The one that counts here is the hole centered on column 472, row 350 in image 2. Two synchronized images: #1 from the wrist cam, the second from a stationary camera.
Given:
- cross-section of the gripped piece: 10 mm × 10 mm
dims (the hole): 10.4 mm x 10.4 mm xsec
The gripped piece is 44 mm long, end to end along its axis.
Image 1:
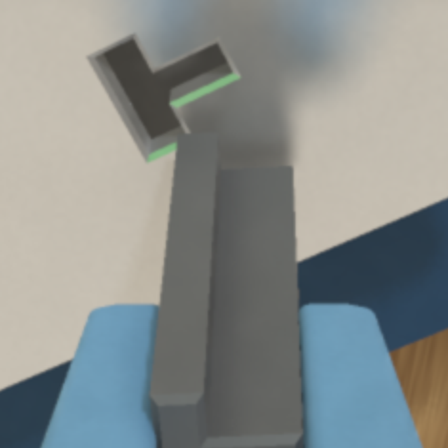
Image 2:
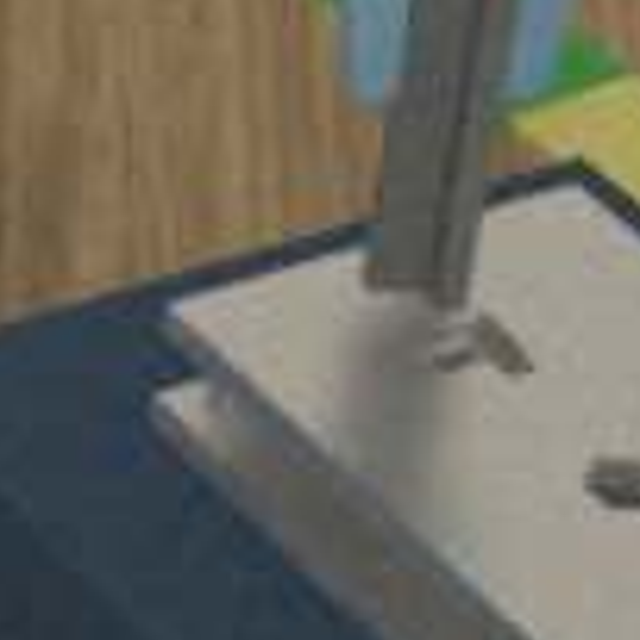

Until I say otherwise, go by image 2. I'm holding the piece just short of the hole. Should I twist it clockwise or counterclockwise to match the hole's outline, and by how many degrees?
Counterclockwise, 23 degrees.
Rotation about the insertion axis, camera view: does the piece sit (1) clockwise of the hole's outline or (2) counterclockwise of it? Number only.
1
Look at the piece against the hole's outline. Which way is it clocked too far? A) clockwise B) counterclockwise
A
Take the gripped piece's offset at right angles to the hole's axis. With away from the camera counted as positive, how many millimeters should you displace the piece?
-6.1 mm
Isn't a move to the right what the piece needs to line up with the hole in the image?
Yes
